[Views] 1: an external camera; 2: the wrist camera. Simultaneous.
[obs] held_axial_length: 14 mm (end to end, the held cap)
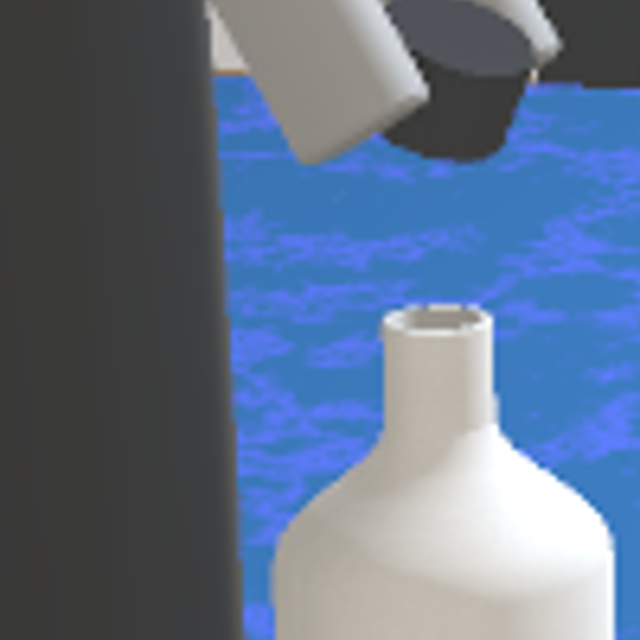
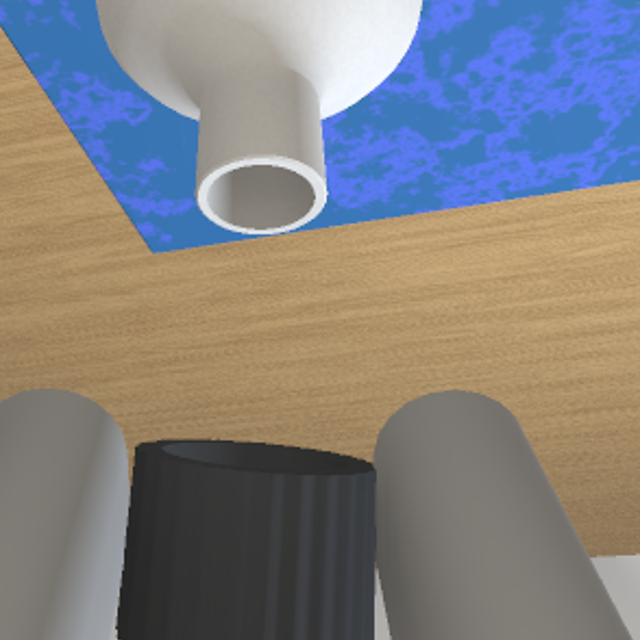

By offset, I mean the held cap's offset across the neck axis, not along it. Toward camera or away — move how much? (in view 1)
0.6 mm away from the camera.

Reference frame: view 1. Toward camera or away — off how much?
0.6 mm toward the camera.

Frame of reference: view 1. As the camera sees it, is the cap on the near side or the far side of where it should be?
the near side

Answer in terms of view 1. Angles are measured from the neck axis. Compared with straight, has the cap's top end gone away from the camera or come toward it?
Toward

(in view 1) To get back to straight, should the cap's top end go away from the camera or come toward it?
Away

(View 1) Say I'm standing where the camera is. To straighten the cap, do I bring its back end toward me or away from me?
Away

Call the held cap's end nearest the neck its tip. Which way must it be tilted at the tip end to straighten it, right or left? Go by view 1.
right
